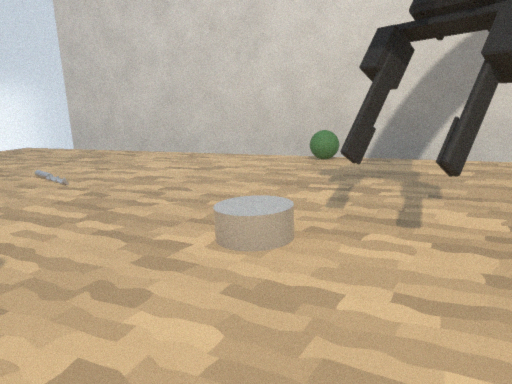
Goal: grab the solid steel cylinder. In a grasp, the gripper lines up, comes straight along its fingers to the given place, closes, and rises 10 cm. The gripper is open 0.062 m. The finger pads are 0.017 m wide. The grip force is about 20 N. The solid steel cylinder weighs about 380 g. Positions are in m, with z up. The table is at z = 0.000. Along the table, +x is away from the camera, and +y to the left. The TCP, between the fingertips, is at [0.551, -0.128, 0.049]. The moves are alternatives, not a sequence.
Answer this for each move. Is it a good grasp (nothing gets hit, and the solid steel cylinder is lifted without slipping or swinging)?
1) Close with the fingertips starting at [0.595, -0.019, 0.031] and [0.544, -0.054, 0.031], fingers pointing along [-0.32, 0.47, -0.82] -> No.
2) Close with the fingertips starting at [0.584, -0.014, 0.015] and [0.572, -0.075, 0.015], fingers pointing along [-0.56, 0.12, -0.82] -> Yes.
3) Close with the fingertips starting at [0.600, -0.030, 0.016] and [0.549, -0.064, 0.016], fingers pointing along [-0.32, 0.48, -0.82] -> Yes.
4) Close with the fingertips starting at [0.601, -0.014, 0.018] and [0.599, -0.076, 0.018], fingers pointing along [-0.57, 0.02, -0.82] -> No.
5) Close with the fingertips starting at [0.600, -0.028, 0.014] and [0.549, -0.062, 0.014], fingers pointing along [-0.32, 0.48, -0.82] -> Yes.
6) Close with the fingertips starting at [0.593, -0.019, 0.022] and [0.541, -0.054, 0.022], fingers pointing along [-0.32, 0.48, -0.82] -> Yes.
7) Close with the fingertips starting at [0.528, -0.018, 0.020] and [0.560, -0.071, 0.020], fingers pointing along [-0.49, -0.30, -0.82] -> No.
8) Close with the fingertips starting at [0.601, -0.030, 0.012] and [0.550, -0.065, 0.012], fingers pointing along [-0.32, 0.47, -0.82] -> Yes.
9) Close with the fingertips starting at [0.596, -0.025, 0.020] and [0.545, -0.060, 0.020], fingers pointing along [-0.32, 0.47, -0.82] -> Yes.
